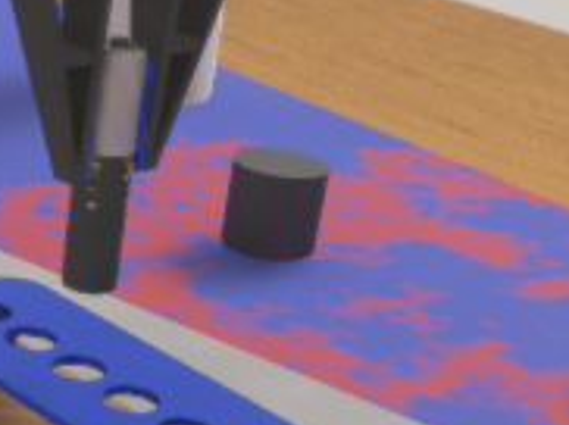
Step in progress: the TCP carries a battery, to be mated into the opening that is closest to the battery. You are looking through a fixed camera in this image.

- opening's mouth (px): (78, 367)
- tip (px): (88, 285)
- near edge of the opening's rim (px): (77, 379)
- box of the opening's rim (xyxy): [50, 354, 107, 379]
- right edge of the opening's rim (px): (107, 370)
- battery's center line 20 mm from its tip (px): (101, 180)
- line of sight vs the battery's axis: 68 degrees
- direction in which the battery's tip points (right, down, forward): [-0.09, 0.88, 0.47]
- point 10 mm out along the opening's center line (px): (84, 319)
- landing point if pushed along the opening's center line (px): (78, 367)
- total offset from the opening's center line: 0.000 m
